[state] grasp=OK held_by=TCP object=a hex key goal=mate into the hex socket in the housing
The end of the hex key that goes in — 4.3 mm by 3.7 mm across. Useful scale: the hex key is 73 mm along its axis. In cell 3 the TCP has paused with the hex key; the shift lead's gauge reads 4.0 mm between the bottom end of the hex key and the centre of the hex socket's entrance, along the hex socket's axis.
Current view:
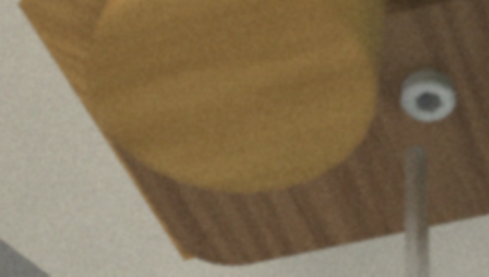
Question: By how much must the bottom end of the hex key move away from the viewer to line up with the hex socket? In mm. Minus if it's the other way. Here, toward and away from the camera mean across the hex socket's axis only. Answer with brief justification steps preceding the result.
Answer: Tip at [415, 152], hex socket at [428, 102]
Gap along the axis ≈ 4.0 mm
Pushed straight in, it lands at [415, 134]
Its miss has a component of 31.8 px away from the viewer
Scale that way ≈ 4.21 px/mm
Offset = 31.8 / 4.21 = 7.6 mm
=> -7.6
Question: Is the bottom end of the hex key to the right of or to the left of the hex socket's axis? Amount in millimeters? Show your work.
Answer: Tip at [415, 152], hex socket at [428, 102]
Gap along the axis ≈ 4.0 mm
Pushed straight in, it lands at [415, 134]
Its miss has a component of 13.3 px to the left
Scale that way ≈ 5.73 px/mm
Offset = 13.3 / 5.73 = 2.3 mm
=> 2.3 mm left
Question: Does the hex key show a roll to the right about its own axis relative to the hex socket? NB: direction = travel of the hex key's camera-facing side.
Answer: yes
